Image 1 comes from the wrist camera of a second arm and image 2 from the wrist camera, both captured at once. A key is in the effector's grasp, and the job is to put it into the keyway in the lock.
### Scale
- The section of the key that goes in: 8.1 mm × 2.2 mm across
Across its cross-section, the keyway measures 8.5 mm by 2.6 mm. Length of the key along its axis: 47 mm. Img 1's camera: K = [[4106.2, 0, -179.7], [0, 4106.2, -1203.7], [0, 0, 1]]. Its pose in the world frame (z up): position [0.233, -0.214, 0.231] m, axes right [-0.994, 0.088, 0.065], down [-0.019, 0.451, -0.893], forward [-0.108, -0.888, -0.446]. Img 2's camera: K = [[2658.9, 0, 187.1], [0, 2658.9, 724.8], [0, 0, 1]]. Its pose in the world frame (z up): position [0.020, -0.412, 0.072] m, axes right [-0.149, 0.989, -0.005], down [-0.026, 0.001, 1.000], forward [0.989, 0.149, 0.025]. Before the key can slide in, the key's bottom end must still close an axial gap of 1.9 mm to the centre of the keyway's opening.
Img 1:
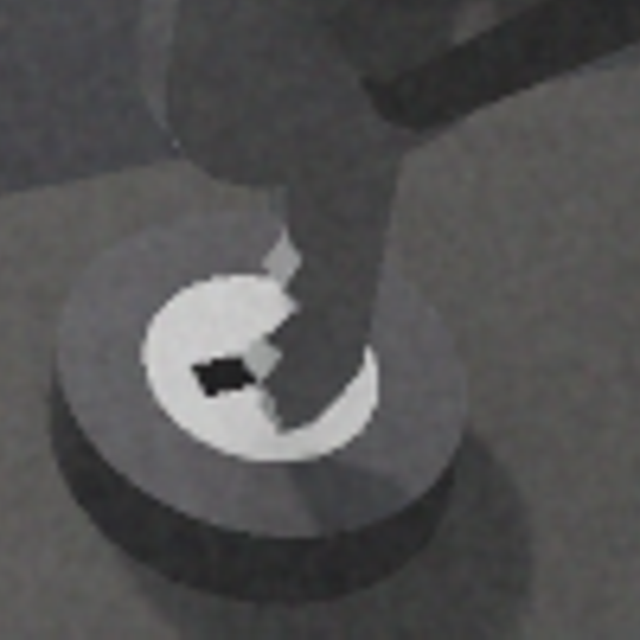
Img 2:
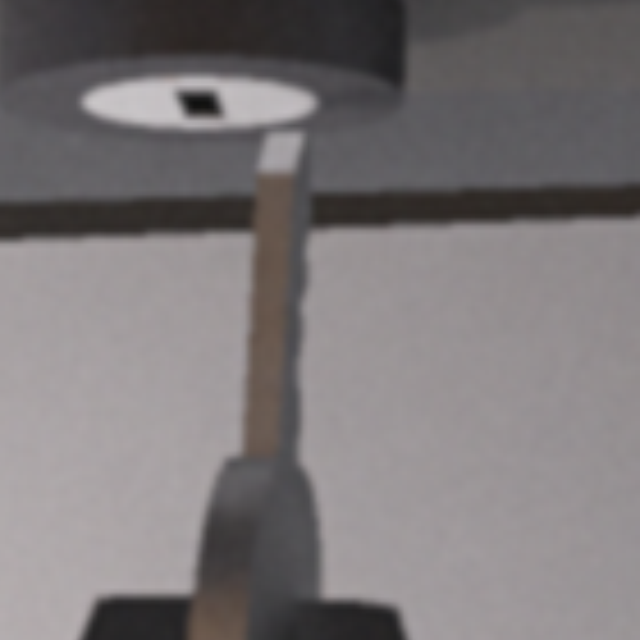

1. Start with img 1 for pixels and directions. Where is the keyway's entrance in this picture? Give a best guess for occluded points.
x=261, y=367
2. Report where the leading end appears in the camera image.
x=287, y=416
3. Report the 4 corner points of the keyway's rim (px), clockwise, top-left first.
x=188, y=365, x=316, y=336, x=334, y=368, x=205, y=398
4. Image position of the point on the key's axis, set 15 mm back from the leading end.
x=322, y=216
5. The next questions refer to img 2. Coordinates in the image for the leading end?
x=289, y=137
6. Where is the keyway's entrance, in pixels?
x=200, y=103
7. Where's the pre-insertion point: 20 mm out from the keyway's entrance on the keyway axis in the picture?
x=198, y=436
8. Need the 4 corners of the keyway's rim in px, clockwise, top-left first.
x=172, y=88, x=216, y=87, x=226, y=117, x=185, y=117
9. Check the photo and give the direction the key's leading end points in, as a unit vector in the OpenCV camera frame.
[0.06, -1.00, 0.01]
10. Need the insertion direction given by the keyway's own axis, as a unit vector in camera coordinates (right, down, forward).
[0.00, -1.00, -0.03]
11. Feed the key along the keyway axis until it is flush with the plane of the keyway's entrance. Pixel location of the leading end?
x=289, y=105
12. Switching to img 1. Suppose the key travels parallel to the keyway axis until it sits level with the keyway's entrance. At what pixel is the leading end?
x=283, y=439
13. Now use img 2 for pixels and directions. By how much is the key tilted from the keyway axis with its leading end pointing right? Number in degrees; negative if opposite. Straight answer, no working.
3.0
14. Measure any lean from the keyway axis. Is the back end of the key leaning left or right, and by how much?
Left, 3.0°
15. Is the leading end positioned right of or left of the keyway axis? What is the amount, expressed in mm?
5 mm right
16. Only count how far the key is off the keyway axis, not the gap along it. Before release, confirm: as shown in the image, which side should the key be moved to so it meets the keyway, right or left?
Left
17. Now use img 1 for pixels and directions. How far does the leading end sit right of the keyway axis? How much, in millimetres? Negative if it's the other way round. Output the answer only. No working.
2
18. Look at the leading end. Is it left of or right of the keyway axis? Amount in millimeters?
2 mm right
